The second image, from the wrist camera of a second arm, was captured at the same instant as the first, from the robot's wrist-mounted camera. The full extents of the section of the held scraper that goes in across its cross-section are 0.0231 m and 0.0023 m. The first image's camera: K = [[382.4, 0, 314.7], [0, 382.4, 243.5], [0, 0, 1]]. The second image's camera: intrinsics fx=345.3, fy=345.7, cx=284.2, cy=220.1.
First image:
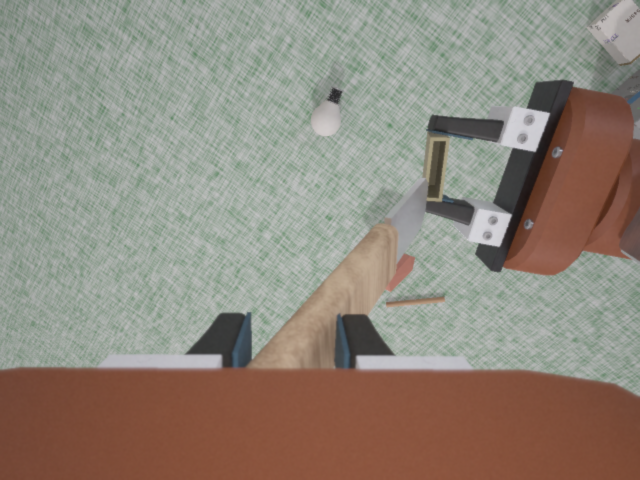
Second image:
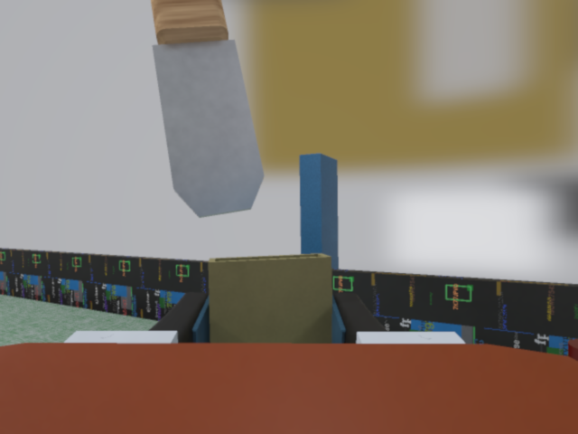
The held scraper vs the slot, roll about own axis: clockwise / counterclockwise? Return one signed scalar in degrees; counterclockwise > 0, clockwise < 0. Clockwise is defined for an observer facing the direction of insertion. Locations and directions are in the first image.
0
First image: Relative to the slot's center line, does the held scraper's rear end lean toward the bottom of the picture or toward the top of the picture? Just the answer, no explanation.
Down
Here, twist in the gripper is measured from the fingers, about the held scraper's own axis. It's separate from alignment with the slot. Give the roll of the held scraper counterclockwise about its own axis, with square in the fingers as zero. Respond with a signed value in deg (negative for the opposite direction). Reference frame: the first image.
5
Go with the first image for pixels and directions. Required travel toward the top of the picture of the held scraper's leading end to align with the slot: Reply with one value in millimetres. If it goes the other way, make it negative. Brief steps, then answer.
Tip at [425, 197], slot at [436, 170]
Gap along the axis ≈ 11.2 mm
Pushed straight in, it lands at [424, 191]
Its miss has a component of 22.0 px toward the bottom of the picture
Scale that way ≈ 2.14 px/mm
Offset = 22.0 / 2.14 = 10.3 mm
=> 10.3
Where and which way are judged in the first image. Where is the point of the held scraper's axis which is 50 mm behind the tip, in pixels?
[387, 246]
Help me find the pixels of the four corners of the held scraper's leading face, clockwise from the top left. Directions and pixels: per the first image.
[425, 183], [428, 183], [425, 210], [422, 210]
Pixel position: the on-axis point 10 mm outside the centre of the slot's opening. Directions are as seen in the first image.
[437, 174]
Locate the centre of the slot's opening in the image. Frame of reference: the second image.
[269, 257]
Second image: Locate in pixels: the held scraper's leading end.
[225, 213]
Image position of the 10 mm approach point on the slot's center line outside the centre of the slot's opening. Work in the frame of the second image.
[268, 216]
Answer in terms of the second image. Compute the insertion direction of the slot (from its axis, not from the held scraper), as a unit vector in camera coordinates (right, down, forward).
[0.02, 1.00, 0.01]
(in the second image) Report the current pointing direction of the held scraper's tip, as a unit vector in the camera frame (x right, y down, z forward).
[0.21, 0.95, -0.24]
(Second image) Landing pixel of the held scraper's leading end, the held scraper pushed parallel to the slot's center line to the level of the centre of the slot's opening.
[226, 257]
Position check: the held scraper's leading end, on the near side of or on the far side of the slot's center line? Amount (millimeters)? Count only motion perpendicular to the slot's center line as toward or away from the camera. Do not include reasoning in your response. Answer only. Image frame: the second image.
Far side, 3.3 mm
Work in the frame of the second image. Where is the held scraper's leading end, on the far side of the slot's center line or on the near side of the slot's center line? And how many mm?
Far side, 3.3 mm
